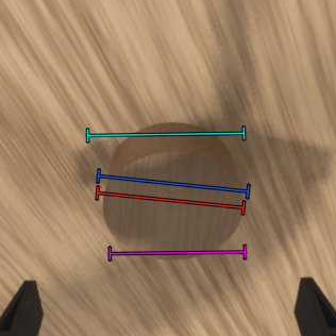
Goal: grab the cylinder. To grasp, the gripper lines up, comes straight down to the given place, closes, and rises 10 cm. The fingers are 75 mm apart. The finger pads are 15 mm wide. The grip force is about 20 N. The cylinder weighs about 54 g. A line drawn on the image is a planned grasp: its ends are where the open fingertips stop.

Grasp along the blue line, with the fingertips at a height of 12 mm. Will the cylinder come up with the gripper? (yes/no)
yes
